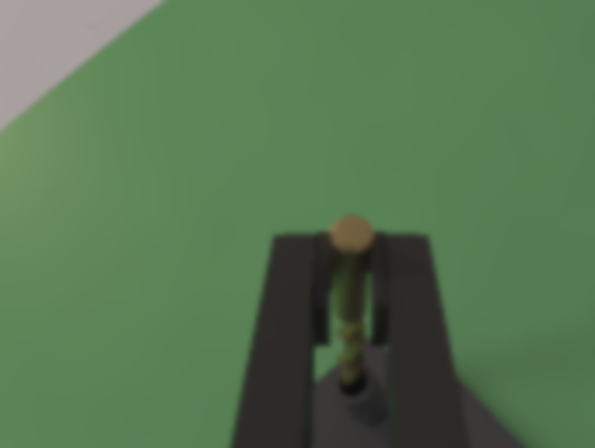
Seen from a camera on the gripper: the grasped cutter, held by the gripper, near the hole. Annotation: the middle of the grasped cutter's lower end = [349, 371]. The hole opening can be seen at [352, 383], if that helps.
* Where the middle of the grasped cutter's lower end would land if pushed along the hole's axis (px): [350, 372]
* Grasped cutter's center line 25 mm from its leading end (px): [350, 333]
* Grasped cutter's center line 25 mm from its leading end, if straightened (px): [321, 332]
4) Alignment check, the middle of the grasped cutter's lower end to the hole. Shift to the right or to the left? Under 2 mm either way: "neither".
neither
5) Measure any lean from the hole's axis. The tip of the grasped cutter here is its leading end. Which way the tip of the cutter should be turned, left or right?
It should be turned to the right.
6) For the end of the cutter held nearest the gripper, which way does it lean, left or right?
right
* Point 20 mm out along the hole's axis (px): [331, 354]
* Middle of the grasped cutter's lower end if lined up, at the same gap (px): [352, 382]
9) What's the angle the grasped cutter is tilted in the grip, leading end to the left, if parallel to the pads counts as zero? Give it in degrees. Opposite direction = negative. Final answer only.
0
